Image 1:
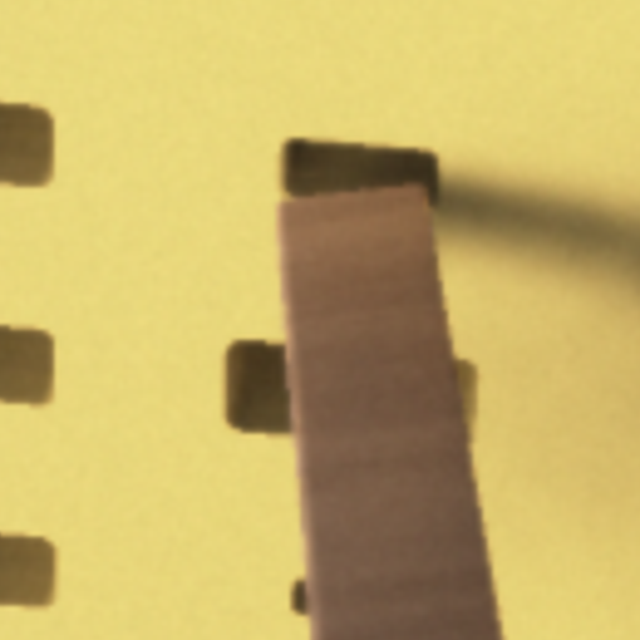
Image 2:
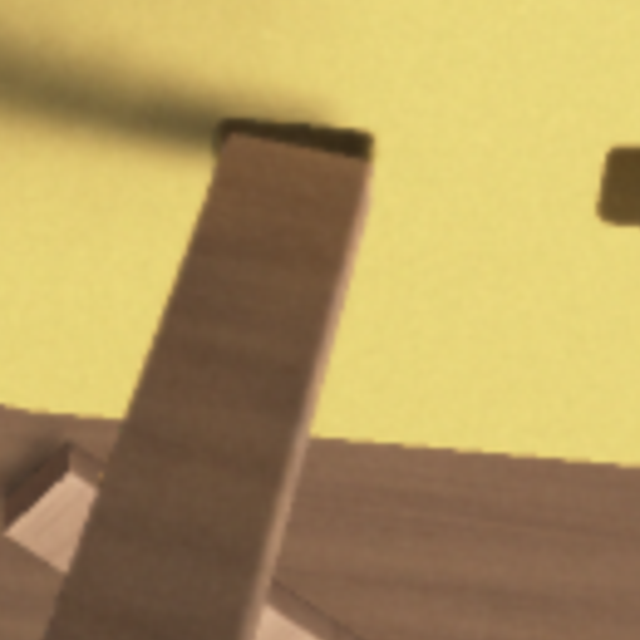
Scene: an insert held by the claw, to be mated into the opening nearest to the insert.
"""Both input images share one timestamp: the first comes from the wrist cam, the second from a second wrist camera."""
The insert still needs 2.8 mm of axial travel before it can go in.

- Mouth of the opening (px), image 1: (360, 175)
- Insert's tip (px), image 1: (351, 217)
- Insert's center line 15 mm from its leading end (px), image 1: (375, 400)
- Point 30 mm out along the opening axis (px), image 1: (262, 564)
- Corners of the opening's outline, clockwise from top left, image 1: (283, 139), (438, 153), (435, 212), (281, 198)
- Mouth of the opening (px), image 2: (293, 155)
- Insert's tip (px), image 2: (297, 173)
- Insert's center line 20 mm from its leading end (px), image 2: (221, 414)
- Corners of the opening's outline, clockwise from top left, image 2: (220, 119), (375, 133), (366, 191), (213, 177)
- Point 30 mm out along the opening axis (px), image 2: (320, 560)
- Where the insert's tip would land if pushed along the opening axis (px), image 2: (295, 143)
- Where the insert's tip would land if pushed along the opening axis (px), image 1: (359, 188)
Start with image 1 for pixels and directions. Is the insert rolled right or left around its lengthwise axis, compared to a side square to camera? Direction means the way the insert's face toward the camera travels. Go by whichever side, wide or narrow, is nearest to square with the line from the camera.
Right
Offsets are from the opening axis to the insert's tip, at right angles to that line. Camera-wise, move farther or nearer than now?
Nearer
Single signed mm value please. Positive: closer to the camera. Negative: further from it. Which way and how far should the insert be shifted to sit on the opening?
0.9
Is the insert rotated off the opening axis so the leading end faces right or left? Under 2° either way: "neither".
Left
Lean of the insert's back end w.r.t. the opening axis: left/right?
Right
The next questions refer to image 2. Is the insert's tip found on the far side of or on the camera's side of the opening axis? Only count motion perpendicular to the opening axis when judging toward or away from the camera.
Camera's side
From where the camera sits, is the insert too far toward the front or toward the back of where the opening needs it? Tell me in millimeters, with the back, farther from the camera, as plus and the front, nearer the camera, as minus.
-0.9 mm
